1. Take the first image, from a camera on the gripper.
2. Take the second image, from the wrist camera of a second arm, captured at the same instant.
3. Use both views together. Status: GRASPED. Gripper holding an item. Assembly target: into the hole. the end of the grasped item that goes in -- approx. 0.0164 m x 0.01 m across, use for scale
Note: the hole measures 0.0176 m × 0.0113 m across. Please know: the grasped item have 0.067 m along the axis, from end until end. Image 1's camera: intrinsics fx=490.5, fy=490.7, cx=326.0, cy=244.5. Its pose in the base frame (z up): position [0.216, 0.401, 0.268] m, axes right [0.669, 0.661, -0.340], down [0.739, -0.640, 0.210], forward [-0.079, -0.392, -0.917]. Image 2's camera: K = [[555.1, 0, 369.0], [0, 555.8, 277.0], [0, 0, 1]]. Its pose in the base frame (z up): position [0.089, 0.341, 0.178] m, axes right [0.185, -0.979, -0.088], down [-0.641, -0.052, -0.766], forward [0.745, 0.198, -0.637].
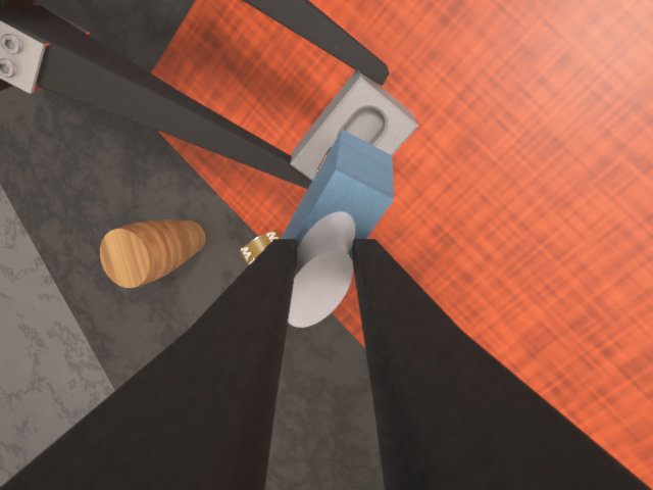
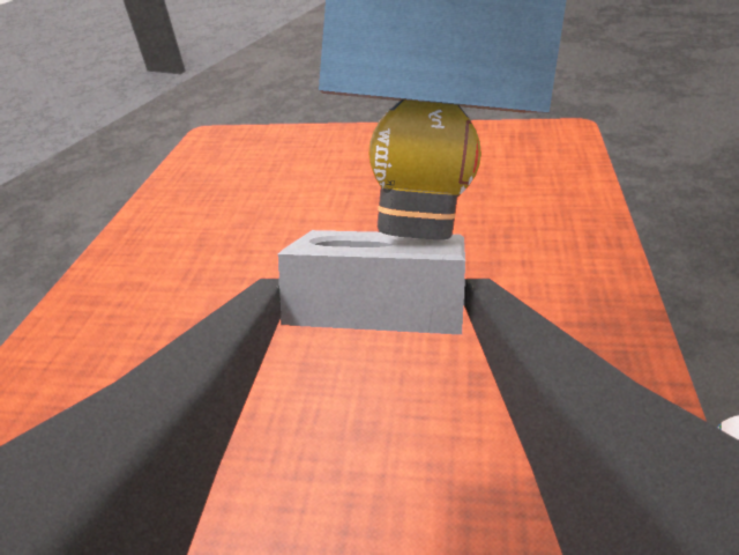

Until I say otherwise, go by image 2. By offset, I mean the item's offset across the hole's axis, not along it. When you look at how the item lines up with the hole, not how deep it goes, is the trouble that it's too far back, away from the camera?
No

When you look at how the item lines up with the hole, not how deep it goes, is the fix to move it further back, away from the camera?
Yes

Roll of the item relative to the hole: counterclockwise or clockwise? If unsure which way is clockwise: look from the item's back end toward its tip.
counterclockwise

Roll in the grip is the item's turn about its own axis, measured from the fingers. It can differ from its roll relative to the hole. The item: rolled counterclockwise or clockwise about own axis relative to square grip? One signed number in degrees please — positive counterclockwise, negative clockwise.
-27.1

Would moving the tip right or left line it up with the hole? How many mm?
13 mm left

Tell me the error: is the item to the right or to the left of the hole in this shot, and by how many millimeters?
To the right, 13 millimeters

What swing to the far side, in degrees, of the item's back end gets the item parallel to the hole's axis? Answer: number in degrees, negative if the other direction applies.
1.4

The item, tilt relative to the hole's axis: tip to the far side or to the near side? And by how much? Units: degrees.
1.4° to the far side

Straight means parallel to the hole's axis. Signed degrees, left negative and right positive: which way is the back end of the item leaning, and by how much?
+5.1°

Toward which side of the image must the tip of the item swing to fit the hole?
Right

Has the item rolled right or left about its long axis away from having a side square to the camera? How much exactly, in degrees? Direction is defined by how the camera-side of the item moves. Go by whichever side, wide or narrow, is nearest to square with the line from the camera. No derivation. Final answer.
7.9° right

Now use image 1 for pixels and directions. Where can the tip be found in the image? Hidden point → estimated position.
x=336, y=164

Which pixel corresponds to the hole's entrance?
x=361, y=133

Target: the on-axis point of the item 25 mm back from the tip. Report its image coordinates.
x=330, y=200

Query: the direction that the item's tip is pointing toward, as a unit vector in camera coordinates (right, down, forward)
[0.08, -0.56, 0.82]

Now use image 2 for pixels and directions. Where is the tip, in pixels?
x=414, y=233

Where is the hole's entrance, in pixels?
x=353, y=241

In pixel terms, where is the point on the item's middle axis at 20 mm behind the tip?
x=425, y=137

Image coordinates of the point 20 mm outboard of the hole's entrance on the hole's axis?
x=352, y=147

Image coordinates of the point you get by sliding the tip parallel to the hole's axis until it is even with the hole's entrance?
x=414, y=243

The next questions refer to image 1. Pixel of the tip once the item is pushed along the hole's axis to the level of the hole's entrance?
x=336, y=162
